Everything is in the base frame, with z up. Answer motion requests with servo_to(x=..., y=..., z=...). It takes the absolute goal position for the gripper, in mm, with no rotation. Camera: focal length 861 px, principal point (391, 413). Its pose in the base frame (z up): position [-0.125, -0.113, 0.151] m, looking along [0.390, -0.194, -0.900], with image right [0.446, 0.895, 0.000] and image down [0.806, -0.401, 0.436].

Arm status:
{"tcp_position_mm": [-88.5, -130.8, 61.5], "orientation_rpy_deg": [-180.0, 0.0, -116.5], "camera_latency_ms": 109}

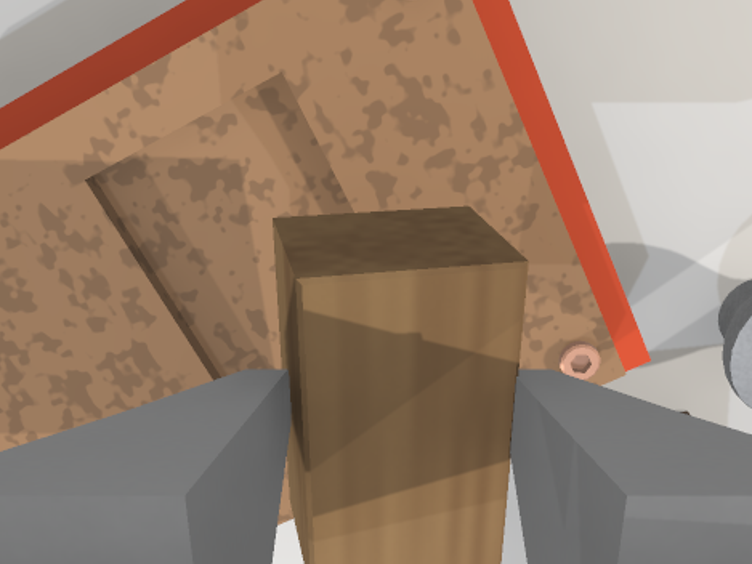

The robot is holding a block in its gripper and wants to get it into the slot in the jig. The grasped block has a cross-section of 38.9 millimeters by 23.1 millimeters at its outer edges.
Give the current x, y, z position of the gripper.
[-88.5, -130.8, 61.5]
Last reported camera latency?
109 ms
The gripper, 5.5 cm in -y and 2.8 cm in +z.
servo_to(x=-88.5, y=-185.8, z=89.5)
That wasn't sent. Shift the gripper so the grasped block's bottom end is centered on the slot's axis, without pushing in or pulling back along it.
servo_to(x=-100.1, y=-141.7, z=61.5)
